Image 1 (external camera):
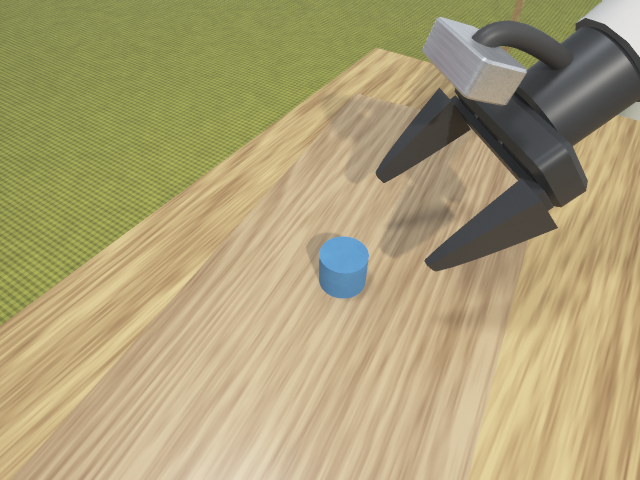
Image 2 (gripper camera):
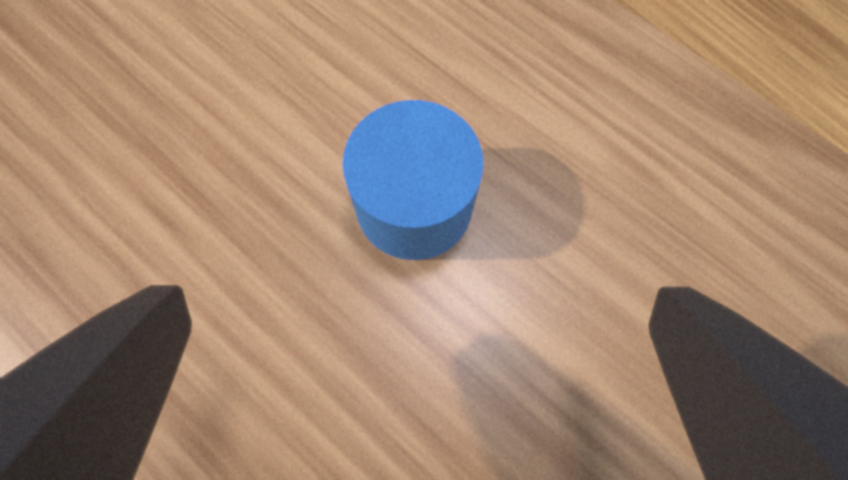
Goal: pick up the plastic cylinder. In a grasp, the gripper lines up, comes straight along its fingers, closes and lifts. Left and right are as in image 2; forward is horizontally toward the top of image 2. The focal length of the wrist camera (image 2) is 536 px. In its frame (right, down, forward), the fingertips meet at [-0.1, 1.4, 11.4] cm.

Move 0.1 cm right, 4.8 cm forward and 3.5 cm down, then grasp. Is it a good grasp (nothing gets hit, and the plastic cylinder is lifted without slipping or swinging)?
Yes
